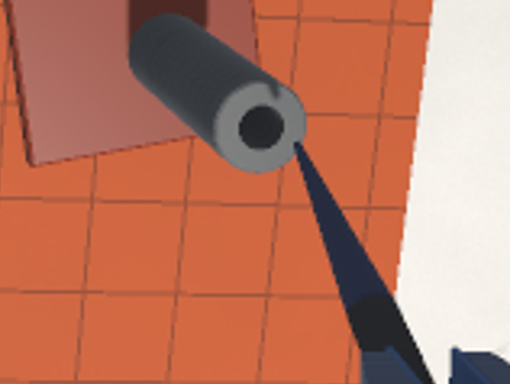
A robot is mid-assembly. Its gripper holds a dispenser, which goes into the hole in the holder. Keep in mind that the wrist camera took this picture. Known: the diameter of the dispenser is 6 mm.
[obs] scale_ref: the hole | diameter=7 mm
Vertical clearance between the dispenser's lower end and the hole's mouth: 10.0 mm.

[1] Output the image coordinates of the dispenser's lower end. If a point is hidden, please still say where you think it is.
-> (297, 144)
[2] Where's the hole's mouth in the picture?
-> (261, 127)
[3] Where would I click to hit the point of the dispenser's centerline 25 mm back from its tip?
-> (330, 219)
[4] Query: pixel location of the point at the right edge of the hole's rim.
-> (283, 126)
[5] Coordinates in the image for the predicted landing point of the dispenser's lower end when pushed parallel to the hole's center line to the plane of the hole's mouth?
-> (275, 128)
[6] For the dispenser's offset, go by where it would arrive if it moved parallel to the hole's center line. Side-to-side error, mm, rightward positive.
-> 2 mm
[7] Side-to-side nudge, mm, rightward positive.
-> -2 mm
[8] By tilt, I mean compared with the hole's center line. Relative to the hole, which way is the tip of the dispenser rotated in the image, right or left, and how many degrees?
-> Right, 8 degrees
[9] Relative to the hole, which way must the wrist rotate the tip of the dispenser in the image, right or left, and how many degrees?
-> Left, 8 degrees
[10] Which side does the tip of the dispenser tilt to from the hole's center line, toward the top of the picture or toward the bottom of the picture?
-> up
